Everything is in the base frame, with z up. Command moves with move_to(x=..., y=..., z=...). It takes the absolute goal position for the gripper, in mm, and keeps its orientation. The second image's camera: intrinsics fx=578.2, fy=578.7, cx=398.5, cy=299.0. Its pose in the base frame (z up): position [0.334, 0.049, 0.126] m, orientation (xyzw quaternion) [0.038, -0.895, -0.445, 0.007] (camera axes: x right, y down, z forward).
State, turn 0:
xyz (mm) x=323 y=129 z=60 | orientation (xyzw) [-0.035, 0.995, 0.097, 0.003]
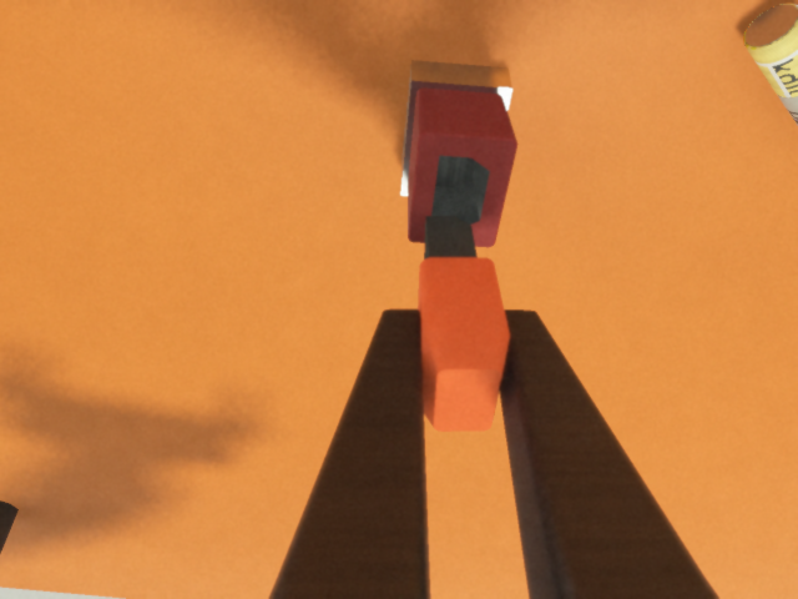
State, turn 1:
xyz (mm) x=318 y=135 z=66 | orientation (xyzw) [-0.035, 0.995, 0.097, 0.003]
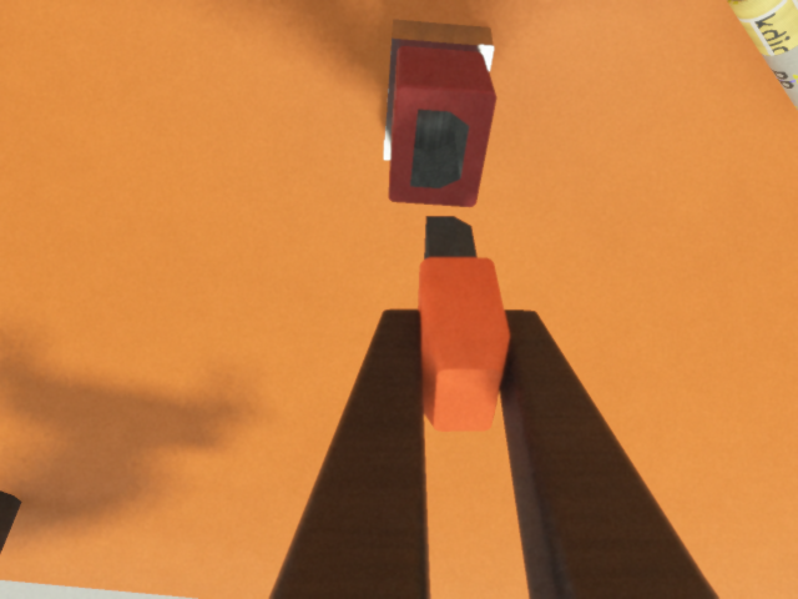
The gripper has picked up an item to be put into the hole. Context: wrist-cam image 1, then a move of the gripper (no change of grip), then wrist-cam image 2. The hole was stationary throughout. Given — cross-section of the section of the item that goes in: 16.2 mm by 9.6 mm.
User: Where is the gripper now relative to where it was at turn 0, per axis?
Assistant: x=-5 y=6 z=6
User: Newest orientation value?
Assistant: [-0.035, 0.995, 0.097, 0.003]
